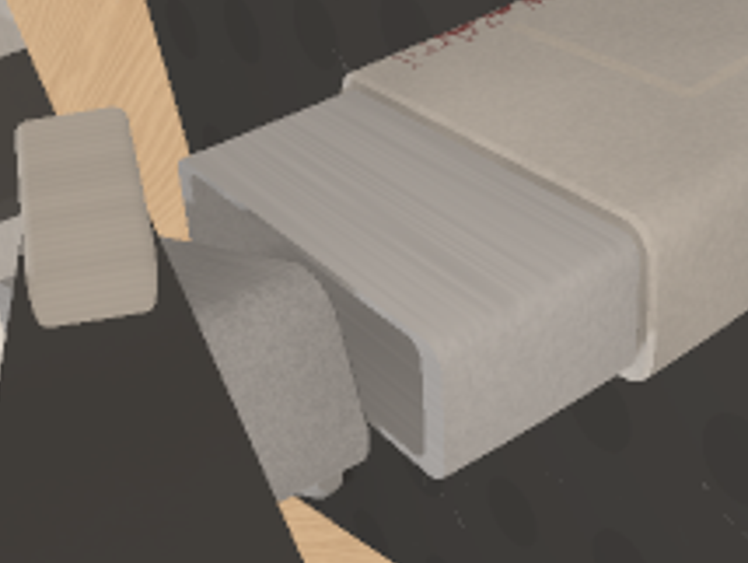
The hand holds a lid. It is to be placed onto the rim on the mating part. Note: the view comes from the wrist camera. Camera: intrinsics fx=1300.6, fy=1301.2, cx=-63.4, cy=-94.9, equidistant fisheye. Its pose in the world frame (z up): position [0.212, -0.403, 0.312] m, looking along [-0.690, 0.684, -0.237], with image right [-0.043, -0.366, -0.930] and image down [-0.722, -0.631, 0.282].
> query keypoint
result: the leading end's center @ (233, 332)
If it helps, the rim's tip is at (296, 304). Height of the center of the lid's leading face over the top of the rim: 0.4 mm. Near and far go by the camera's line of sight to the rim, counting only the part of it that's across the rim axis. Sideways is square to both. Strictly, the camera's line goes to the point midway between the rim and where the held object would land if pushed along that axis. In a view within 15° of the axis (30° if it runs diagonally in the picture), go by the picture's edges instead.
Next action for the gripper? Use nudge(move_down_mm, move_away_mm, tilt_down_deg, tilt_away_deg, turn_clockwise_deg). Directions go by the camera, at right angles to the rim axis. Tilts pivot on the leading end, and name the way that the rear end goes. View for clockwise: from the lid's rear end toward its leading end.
nudge(0.0, -18.7, 0, 1, 20)
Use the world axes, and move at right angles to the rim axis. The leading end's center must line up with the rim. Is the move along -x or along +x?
+x
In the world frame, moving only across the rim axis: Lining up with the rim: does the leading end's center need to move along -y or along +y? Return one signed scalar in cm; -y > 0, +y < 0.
0.69
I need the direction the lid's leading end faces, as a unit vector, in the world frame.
[-0.01, 0.00, -1.00]
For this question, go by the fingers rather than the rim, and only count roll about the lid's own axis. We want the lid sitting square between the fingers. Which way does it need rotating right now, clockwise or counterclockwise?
It needs rotating clockwise, by 28°.
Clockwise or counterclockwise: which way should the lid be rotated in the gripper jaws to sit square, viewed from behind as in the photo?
Clockwise
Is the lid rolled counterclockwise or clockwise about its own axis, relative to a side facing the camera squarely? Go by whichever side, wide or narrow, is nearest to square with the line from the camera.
clockwise
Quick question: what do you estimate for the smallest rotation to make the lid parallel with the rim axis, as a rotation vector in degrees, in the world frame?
[0, -1, 0]
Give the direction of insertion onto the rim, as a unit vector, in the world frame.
[0.00, 0.00, -1.00]
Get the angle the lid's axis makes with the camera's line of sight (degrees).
70 degrees
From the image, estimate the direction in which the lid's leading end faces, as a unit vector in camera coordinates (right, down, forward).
[0.93, -0.27, 0.24]
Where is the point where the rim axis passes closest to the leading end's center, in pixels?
(293, 305)
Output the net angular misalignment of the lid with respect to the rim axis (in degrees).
1 degree
